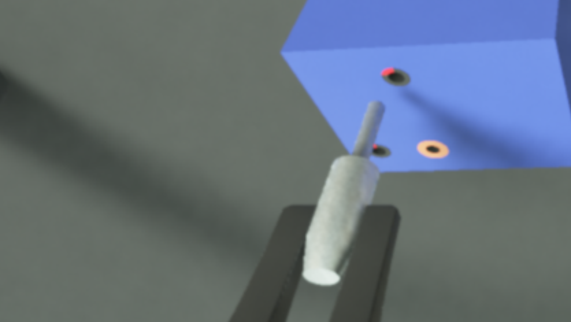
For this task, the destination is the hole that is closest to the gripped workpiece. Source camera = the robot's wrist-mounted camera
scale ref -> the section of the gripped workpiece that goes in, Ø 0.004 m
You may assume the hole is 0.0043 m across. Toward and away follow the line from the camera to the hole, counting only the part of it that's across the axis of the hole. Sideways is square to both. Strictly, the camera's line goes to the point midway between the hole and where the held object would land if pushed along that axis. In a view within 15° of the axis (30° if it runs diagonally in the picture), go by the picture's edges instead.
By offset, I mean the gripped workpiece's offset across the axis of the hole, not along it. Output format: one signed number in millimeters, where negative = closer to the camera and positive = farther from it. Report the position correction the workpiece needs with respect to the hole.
-2

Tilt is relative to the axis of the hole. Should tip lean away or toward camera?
toward

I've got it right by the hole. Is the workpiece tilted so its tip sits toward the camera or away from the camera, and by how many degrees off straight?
Tip away from the camera, 4°

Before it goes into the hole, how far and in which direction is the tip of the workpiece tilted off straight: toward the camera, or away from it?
4° away from the camera

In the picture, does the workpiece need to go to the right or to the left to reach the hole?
It needs to go to the right.
